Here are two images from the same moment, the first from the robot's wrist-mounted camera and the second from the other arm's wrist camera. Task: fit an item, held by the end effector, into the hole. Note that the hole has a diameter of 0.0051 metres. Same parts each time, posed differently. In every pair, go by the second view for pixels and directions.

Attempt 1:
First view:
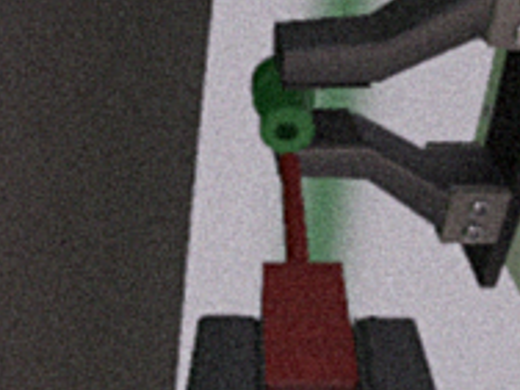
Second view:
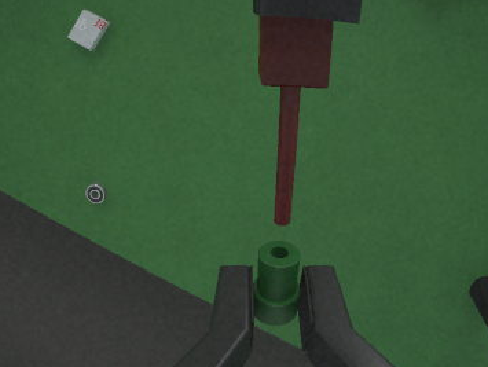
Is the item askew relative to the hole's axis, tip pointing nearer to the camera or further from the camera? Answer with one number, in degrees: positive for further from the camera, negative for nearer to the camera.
0
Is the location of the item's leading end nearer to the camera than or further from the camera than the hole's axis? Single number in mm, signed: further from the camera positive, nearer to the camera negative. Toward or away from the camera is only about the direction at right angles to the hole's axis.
0.0
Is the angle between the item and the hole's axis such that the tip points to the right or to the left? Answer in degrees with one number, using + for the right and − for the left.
0

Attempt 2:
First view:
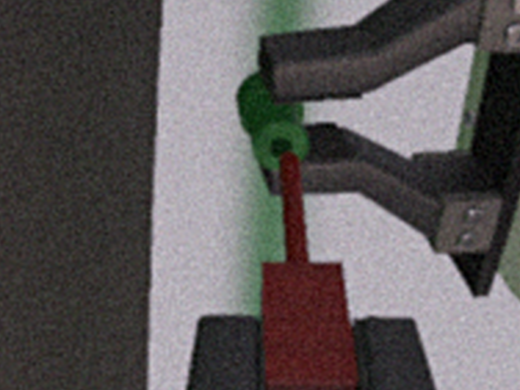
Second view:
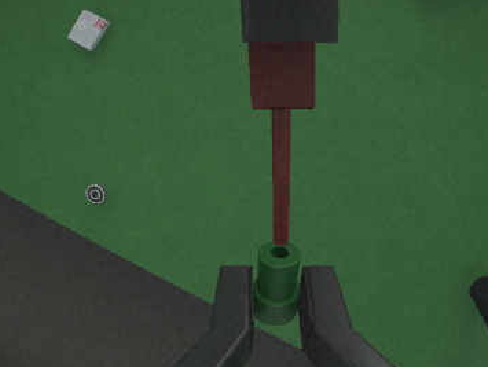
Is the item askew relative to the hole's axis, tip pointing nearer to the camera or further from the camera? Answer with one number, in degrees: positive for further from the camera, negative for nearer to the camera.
-5
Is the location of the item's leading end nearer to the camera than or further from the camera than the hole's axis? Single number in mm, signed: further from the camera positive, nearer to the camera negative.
-1.1
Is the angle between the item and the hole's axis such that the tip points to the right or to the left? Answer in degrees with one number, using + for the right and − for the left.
3

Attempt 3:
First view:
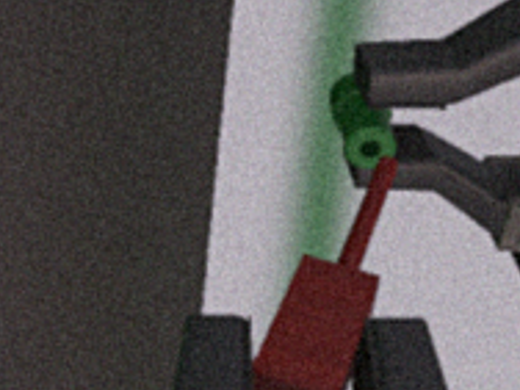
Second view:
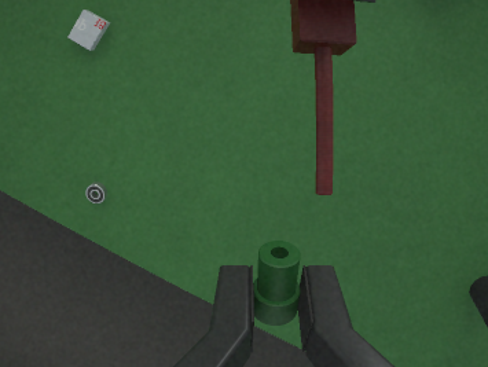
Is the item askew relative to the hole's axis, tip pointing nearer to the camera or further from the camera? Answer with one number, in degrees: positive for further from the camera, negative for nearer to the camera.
-20
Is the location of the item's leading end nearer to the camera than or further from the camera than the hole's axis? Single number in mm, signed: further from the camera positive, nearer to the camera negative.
2.2
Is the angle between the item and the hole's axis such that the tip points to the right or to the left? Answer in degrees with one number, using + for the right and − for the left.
6

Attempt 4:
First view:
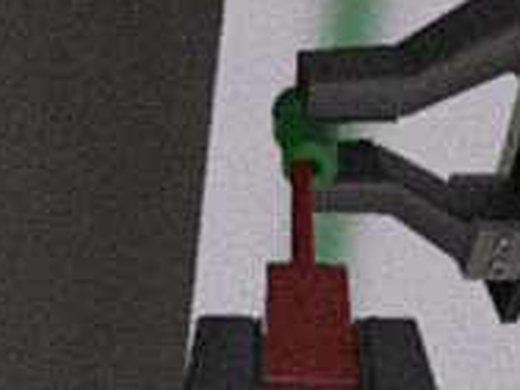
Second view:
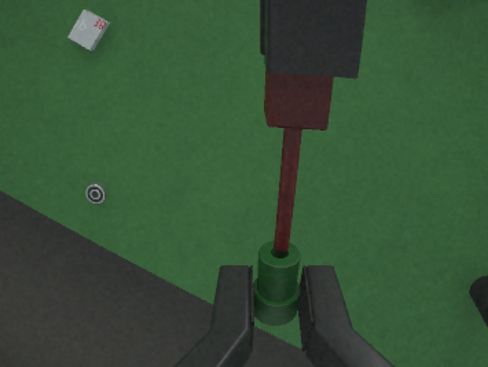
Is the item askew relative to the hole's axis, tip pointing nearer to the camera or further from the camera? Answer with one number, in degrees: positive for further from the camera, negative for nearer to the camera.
-2
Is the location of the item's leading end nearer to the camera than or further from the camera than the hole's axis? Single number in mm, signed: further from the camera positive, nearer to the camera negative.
2.2
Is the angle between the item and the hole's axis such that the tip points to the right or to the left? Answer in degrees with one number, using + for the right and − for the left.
-1

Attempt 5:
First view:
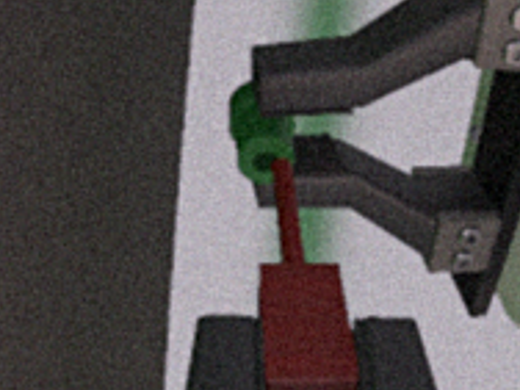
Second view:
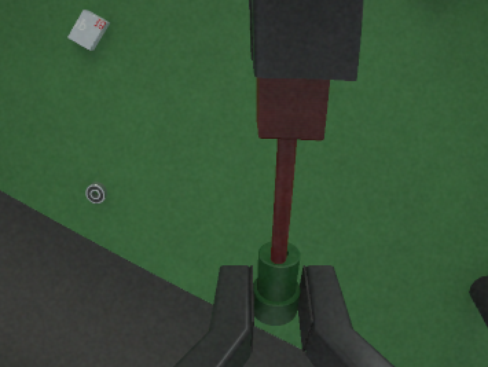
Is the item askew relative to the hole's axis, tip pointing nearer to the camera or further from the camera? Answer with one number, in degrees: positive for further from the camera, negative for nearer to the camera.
0
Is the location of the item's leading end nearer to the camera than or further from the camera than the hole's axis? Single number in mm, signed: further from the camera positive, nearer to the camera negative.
-3.4
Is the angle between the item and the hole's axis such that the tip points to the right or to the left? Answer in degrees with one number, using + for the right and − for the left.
0

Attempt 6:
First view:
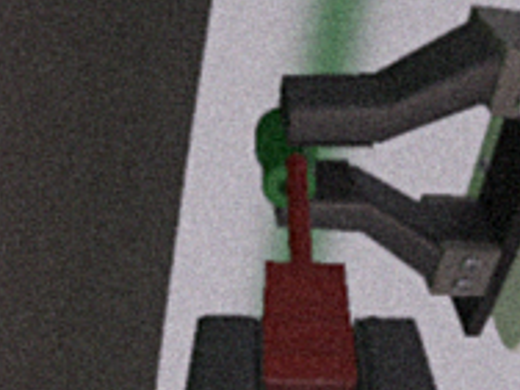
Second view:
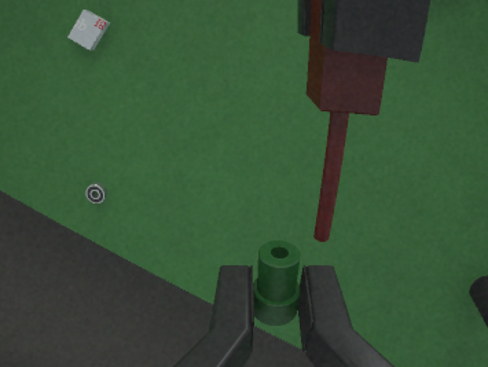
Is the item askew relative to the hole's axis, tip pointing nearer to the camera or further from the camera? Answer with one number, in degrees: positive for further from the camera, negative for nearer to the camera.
-1
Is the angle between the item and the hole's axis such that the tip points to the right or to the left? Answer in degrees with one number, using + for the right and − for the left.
0
